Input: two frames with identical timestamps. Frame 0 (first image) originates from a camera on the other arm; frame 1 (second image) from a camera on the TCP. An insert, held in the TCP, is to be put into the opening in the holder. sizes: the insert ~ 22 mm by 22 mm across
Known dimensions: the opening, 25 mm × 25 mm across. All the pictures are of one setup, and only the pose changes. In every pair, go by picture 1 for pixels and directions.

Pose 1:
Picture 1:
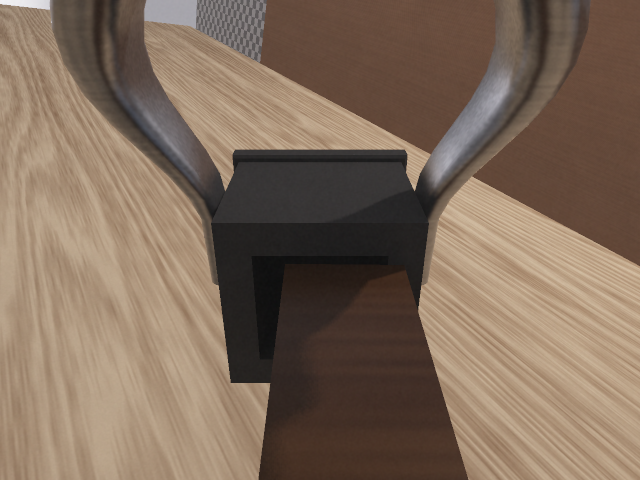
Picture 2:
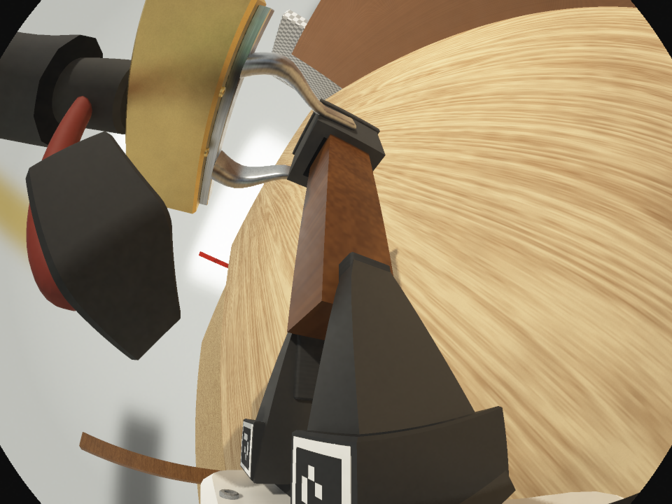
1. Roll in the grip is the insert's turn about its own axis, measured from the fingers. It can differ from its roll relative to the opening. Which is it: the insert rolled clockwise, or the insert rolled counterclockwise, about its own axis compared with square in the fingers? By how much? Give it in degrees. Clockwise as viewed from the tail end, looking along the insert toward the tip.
0 degrees

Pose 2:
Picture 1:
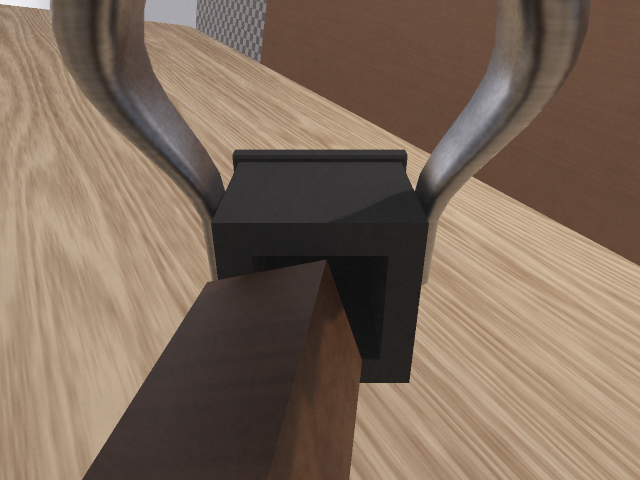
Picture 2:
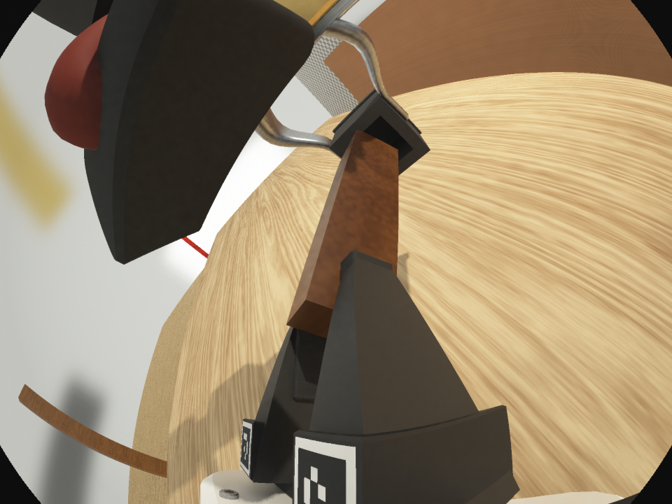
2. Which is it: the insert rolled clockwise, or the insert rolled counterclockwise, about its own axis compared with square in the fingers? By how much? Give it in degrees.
Counterclockwise, 6 degrees

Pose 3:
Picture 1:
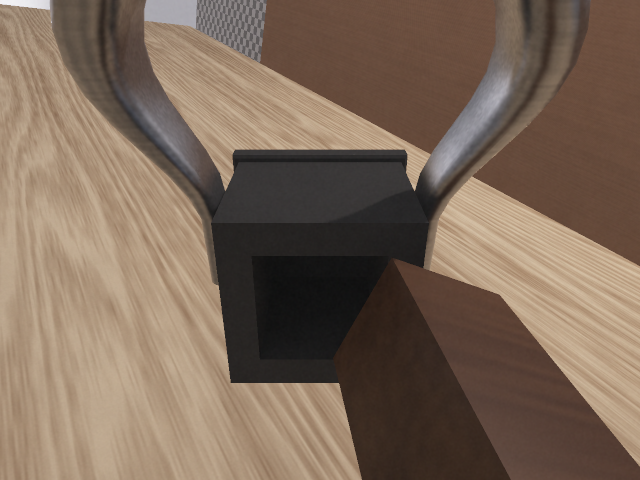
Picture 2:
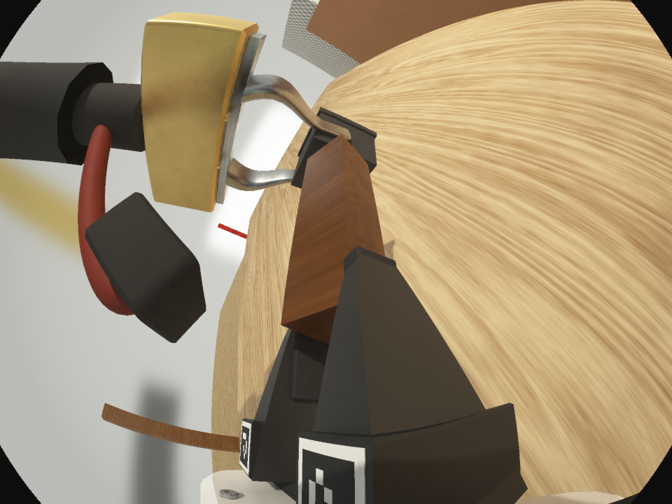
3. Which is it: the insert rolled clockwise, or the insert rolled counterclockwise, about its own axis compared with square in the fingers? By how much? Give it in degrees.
Clockwise, 21 degrees

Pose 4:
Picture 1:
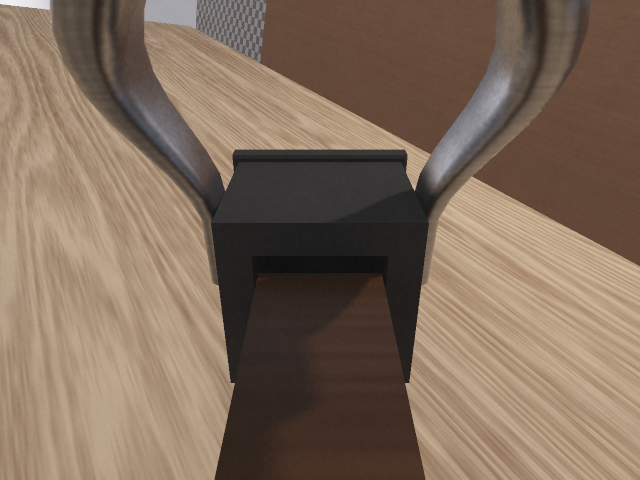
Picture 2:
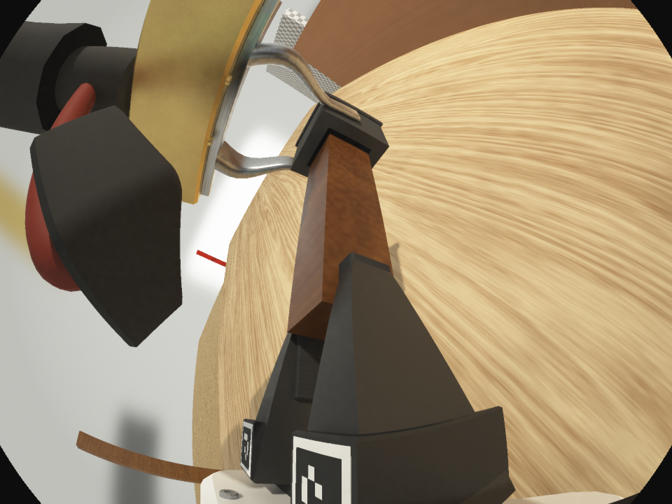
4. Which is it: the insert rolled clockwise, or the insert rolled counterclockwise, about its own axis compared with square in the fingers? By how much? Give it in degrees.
0 degrees

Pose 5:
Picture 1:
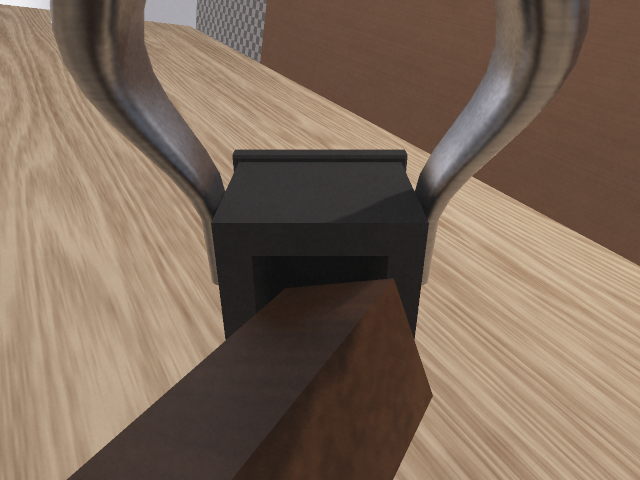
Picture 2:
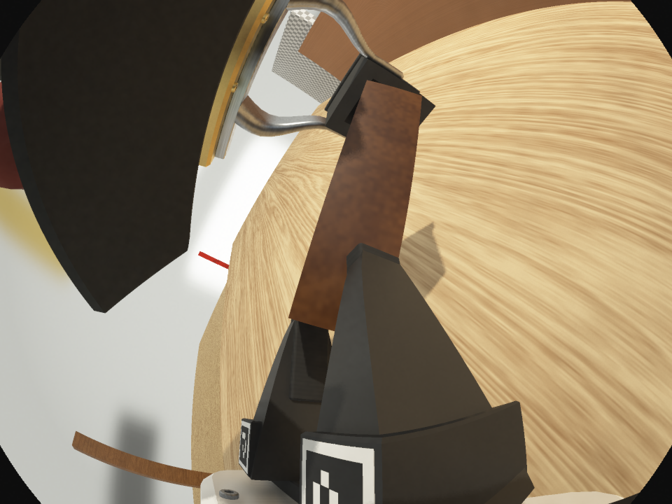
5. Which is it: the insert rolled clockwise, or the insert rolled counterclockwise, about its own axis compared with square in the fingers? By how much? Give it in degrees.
Counterclockwise, 23 degrees
